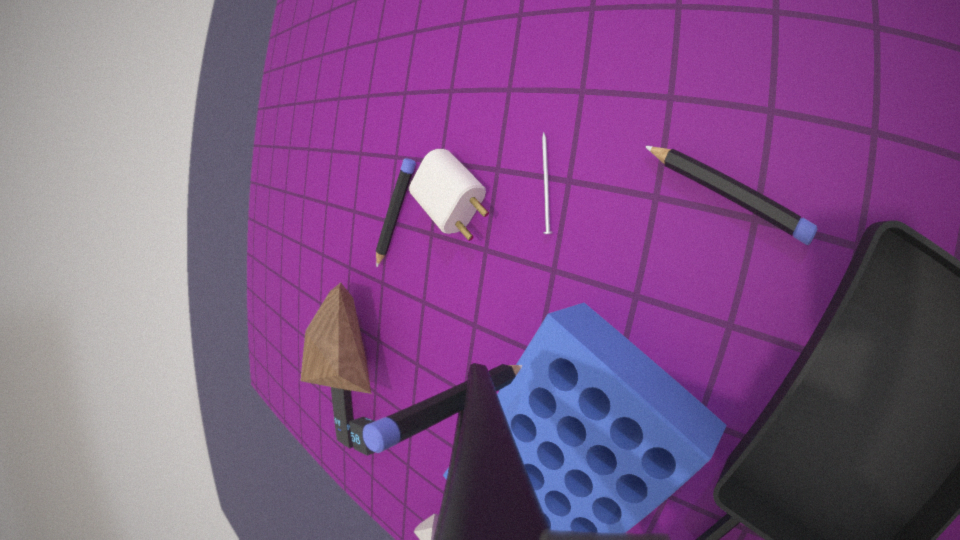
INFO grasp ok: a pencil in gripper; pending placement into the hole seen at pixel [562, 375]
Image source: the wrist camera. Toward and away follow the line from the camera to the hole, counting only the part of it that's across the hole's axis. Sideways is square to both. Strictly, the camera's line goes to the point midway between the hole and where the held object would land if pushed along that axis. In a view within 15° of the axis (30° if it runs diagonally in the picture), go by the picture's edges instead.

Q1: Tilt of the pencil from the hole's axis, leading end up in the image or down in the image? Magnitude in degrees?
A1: Up, 2.9°
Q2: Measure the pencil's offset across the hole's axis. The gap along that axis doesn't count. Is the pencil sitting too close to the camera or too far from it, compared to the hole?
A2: Too far
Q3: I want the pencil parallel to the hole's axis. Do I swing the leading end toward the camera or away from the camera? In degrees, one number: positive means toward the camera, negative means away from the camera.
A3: 4.3
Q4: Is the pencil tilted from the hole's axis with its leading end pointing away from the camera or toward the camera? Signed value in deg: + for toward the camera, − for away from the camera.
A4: -4.3
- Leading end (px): (521, 366)
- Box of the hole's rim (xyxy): [548, 358, 577, 391]
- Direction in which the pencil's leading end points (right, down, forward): [0.58, -0.09, 0.81]
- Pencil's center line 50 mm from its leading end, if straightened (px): (444, 397)
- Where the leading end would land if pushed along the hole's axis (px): (538, 358)
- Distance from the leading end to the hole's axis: 15.0 mm
